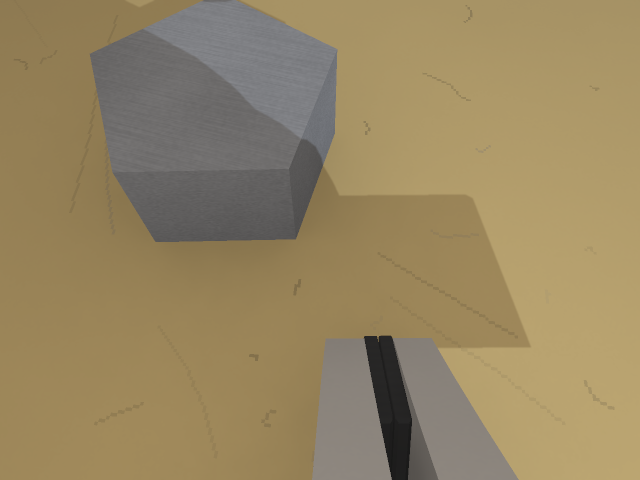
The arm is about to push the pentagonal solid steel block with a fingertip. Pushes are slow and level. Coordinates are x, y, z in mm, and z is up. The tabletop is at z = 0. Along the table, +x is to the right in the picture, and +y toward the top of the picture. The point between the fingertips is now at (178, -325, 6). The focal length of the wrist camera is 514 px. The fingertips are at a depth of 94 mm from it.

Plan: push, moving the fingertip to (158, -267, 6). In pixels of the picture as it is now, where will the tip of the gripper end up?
(276, 116)

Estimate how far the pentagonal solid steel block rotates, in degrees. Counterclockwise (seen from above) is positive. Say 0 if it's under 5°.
29
